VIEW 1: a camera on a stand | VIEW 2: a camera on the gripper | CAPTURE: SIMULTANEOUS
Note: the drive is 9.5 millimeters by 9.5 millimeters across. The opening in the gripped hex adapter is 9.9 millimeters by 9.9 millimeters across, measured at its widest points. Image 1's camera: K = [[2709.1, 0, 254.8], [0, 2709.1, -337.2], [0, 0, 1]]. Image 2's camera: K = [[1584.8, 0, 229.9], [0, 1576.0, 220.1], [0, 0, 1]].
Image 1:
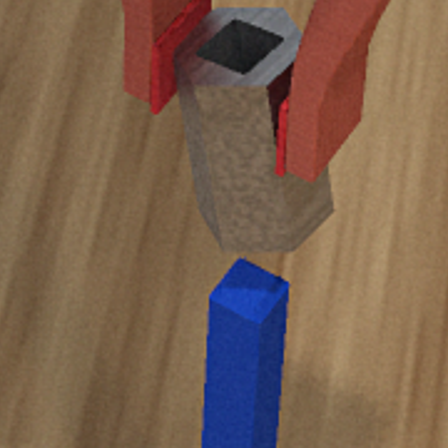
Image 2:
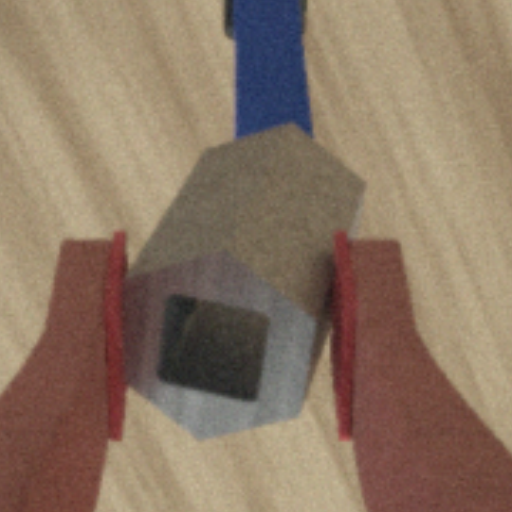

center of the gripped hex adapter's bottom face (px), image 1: [266, 212]
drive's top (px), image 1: [249, 283]
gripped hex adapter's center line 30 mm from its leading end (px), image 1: [241, 57]
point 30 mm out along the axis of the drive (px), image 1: [258, 154]
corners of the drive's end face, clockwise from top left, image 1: [241, 255], [284, 277], [258, 311], [215, 289]
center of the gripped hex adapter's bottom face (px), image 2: [279, 207]
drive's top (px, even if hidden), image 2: [275, 184]
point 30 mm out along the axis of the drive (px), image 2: [282, 314]
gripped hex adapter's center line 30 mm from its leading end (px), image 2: [217, 337]
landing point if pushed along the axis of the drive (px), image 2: [276, 156]
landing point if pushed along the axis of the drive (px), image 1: [262, 267]
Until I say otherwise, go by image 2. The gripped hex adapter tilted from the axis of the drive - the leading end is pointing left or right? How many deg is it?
right, 12.5°
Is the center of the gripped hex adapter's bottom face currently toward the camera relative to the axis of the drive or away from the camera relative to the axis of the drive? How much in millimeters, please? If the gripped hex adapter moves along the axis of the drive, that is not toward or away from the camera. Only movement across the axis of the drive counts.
toward, 4 mm
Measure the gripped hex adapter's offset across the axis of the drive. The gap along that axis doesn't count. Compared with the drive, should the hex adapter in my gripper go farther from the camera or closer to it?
It should go farther from the camera.
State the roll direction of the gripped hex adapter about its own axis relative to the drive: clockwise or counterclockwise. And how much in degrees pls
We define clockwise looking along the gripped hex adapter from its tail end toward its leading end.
clockwise, 6.9°
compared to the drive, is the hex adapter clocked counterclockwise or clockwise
clockwise
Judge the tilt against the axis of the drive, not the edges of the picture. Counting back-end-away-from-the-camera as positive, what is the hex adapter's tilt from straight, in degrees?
-3.4 degrees
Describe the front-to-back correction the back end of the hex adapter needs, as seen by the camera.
Leaning away from the camera
